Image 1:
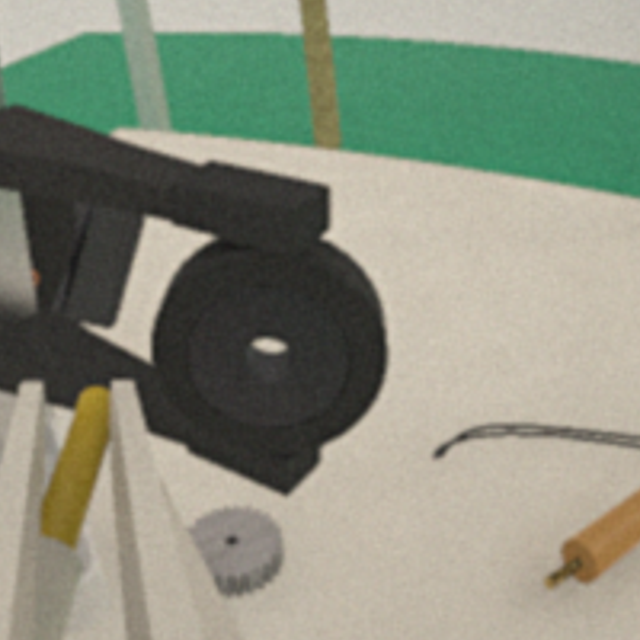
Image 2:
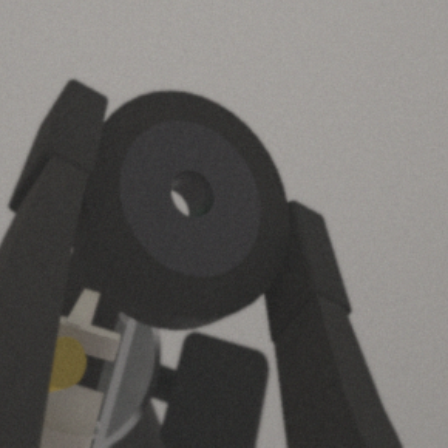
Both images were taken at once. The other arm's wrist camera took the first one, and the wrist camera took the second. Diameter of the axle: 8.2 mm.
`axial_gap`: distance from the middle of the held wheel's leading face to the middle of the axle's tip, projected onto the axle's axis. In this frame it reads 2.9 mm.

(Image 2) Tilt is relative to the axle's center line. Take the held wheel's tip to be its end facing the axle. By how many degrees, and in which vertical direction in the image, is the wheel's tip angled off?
3° down
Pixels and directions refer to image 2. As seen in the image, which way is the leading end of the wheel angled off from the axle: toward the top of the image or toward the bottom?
bottom
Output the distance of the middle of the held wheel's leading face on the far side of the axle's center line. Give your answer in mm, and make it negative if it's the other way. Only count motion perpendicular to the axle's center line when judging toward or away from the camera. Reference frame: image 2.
+30
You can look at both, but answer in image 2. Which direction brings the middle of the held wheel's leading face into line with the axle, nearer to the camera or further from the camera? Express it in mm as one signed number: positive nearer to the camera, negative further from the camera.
+30
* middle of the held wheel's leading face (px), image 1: [267, 361]
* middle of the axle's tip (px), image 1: [99, 403]
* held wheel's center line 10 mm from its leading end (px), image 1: [271, 335]
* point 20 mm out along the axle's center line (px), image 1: [118, 347]
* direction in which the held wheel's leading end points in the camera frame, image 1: [-0.19, 0.52, -0.83]
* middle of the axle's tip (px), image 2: [64, 361]
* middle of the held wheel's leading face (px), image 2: [168, 211]
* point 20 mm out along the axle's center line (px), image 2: [109, 347]
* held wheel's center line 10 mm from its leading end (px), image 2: [189, 196]
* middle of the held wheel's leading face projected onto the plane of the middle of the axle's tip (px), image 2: [162, 215]
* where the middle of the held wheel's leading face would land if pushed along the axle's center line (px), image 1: [266, 370]
